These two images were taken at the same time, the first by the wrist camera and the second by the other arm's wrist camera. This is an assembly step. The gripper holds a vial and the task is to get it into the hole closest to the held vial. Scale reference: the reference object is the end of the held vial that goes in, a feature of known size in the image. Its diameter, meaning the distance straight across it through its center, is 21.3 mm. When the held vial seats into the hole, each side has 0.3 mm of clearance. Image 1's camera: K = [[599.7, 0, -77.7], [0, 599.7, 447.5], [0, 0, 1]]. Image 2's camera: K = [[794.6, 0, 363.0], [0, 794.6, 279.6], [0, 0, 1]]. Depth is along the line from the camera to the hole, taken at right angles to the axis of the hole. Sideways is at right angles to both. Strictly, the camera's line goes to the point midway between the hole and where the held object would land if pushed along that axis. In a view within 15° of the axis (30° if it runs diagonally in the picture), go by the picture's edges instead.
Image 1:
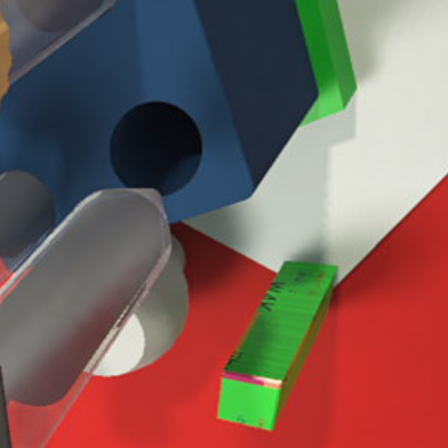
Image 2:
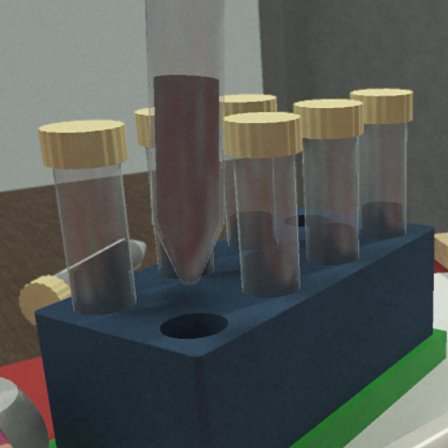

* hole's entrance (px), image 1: (153,151)
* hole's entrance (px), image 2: (194,325)

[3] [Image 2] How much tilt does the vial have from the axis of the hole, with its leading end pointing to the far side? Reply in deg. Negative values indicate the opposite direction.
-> 2

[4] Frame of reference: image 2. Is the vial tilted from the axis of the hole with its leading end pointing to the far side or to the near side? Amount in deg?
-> 2° to the far side
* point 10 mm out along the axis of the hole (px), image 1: (136,171)
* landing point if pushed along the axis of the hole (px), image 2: (194,333)
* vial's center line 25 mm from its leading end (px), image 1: (105,255)
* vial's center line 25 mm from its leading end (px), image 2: (188,203)

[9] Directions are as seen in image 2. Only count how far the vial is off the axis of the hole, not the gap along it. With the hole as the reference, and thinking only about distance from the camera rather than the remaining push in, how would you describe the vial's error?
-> Closer to the camera than the target
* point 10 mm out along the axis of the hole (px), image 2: (191,296)
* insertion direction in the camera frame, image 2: [0.01, 0.94, 0.33]
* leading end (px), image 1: (149,200)

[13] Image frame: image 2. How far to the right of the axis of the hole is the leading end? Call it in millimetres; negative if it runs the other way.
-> -0.2

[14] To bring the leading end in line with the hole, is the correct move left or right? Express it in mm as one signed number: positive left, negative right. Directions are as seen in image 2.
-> -0.2
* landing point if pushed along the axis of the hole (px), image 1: (179,164)
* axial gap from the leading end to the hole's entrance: 17.4 mm
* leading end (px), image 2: (189,281)

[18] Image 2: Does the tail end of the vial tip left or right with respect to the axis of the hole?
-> right

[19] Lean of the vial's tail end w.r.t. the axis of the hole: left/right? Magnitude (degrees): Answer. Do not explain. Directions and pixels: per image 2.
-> 4° right

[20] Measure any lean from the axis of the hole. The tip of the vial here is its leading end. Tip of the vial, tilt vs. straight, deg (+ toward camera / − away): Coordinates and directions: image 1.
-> -4°
